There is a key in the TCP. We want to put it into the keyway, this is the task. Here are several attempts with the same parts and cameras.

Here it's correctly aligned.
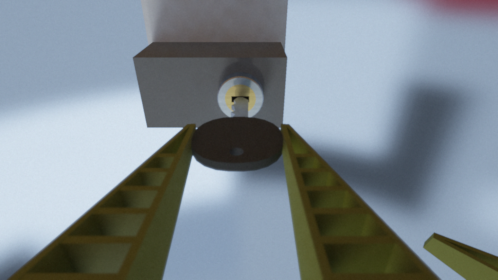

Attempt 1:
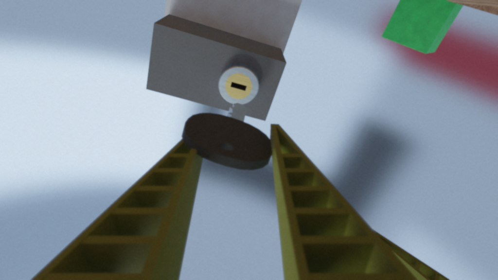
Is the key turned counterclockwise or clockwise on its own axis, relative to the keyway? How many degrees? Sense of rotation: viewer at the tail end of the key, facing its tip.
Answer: 1° clockwise
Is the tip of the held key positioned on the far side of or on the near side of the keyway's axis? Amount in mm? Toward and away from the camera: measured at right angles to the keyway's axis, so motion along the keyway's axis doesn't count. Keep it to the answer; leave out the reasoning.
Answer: 1.1 mm to the far side
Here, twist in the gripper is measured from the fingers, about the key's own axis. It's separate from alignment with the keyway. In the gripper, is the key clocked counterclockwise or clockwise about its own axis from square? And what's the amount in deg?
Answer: 18° clockwise
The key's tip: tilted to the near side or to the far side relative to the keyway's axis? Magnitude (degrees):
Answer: 6° to the far side

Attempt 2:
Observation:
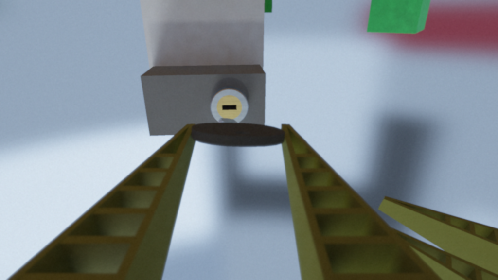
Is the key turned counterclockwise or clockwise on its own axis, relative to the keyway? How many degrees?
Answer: 5° clockwise
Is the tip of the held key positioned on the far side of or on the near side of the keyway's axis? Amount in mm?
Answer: 2.3 mm to the near side
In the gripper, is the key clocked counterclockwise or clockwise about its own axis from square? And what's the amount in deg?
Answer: 3° clockwise
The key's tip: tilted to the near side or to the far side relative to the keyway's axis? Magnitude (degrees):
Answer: 13° to the far side

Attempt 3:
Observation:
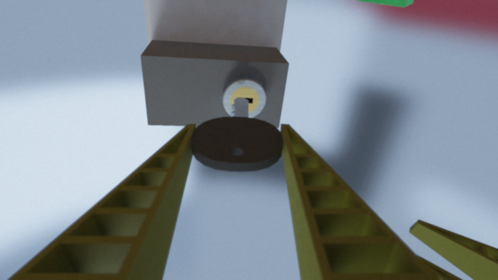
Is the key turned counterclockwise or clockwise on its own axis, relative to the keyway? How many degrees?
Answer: 2° counterclockwise
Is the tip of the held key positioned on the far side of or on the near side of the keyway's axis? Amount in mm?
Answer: 3.7 mm to the near side
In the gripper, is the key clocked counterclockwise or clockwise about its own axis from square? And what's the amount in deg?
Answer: 3° clockwise
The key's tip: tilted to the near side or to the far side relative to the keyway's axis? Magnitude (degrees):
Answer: 2° to the far side

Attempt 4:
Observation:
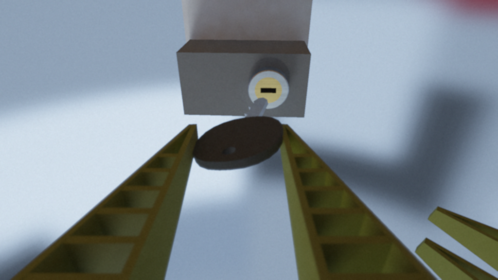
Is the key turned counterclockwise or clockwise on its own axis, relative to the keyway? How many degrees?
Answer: 14° counterclockwise
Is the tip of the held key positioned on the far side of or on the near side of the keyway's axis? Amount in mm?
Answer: 2.9 mm to the near side
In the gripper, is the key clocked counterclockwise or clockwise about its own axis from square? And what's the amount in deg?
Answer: 14° counterclockwise
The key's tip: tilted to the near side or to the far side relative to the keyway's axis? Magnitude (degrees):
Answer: 0°

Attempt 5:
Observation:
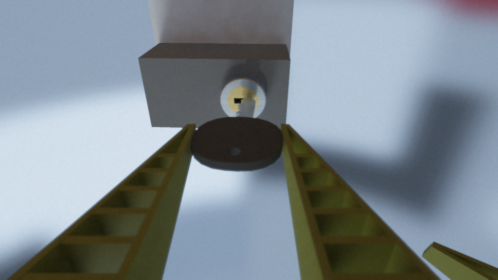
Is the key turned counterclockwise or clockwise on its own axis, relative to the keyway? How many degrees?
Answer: 0°
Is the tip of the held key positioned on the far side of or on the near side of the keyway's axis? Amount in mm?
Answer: 1.0 mm to the near side
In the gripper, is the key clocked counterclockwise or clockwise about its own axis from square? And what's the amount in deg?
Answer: 0°

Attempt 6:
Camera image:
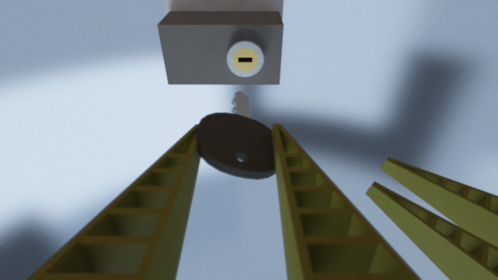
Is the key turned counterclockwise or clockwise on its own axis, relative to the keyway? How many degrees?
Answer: 18° clockwise
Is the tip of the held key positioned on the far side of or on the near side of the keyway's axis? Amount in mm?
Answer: 0.2 mm to the far side
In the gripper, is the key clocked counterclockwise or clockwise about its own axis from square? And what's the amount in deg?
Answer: 18° clockwise

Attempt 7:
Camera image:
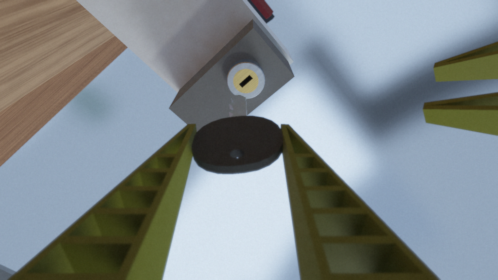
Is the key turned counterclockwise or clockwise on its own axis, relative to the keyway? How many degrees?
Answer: 37° clockwise
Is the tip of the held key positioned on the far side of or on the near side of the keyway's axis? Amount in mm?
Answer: 3.0 mm to the near side
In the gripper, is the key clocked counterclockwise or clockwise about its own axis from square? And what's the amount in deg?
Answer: 5° counterclockwise
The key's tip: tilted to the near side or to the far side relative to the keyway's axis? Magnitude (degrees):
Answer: 2° to the near side
